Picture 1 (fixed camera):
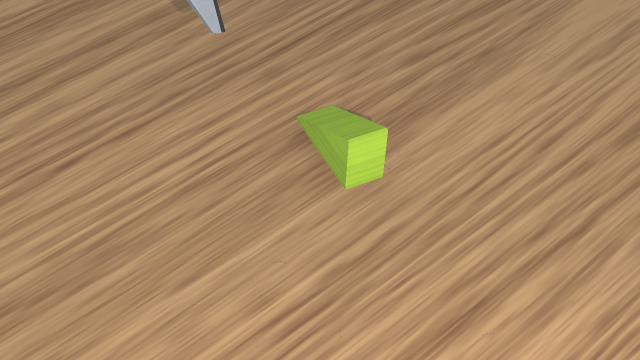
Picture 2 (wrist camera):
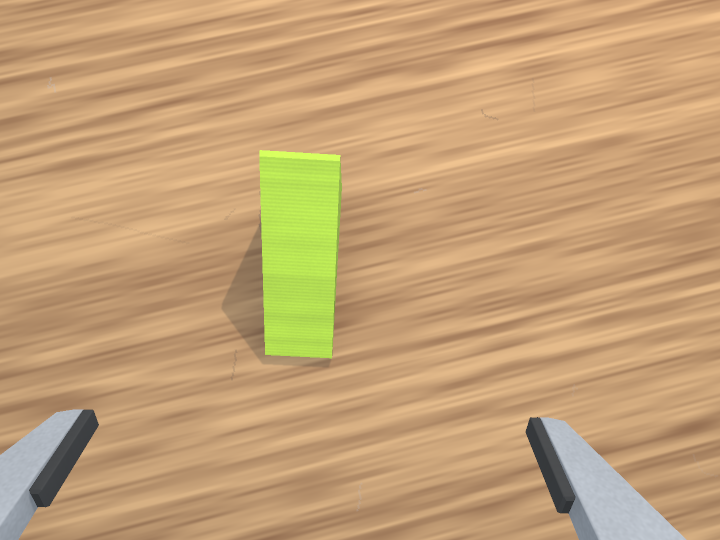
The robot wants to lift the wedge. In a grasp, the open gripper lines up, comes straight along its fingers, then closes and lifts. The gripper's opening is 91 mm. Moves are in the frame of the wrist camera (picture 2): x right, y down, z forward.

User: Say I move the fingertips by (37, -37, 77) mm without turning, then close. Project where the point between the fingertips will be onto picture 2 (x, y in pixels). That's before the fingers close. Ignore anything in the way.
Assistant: (430, 257)

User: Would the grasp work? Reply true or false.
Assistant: false

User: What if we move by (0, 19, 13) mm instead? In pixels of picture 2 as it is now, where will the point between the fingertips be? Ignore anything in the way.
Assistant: (319, 479)

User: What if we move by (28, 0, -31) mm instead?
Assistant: (485, 489)
